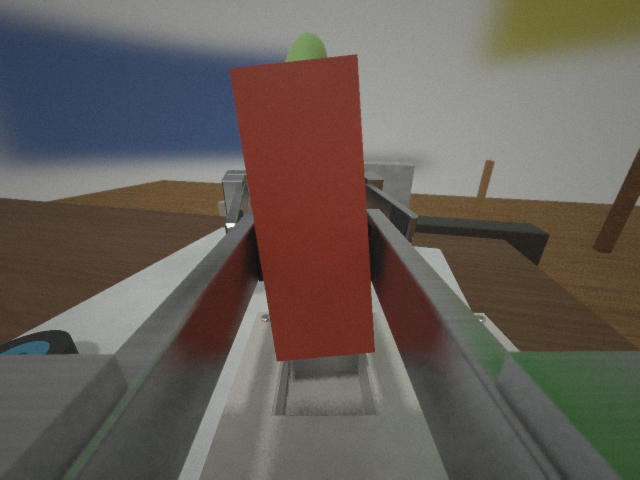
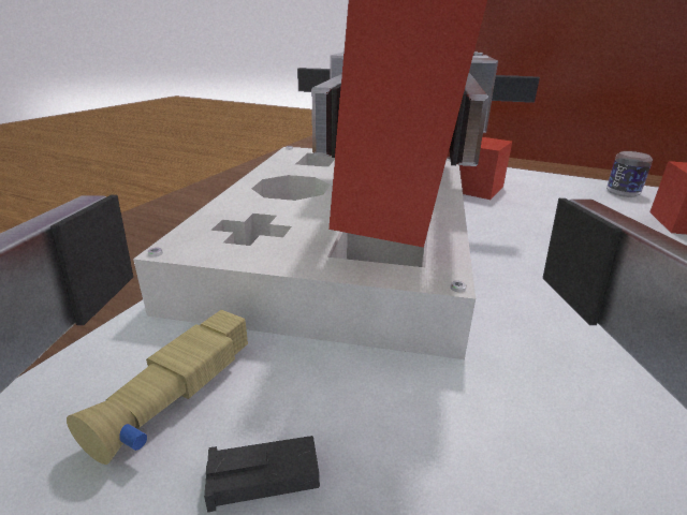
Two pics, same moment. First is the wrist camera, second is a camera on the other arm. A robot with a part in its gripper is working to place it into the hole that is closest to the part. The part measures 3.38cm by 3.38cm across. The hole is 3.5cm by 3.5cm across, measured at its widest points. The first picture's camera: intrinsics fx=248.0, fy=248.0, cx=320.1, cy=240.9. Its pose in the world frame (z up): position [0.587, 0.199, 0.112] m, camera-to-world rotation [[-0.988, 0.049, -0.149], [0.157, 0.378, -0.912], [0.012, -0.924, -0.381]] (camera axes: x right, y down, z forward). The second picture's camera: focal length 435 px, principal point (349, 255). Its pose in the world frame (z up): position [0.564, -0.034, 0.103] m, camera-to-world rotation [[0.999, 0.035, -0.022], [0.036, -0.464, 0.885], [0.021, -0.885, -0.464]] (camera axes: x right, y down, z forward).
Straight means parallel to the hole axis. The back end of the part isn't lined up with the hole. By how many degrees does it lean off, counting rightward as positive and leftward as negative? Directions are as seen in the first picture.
-7°
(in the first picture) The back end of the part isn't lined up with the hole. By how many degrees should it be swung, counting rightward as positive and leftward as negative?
+7°
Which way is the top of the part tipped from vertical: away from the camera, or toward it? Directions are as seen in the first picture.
away
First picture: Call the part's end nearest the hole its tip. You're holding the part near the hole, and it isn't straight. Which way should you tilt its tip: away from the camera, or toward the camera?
away
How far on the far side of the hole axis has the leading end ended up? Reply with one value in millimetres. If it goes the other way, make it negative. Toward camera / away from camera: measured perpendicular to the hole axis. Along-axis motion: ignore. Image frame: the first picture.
6.6
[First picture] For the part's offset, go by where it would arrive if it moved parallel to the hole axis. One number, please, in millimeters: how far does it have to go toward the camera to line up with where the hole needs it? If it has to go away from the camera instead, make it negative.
+6.6 mm
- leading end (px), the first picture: (324, 328)
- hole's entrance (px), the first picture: (324, 369)
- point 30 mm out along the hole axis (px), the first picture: (326, 308)
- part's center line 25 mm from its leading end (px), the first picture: (318, 271)
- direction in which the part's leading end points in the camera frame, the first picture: [0.10, 0.97, 0.23]
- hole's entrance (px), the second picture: (381, 241)
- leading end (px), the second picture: (381, 213)
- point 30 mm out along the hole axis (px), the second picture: (385, 169)
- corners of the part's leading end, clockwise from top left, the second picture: (346, 184), (427, 199), (423, 247), (328, 229)
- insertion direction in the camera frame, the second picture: [-0.02, 0.89, 0.46]
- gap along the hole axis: 14.8 mm
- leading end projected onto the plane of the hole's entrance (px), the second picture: (379, 248)
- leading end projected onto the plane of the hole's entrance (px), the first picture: (323, 356)
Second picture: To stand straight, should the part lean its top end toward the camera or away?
away
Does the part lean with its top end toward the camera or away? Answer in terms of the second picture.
toward
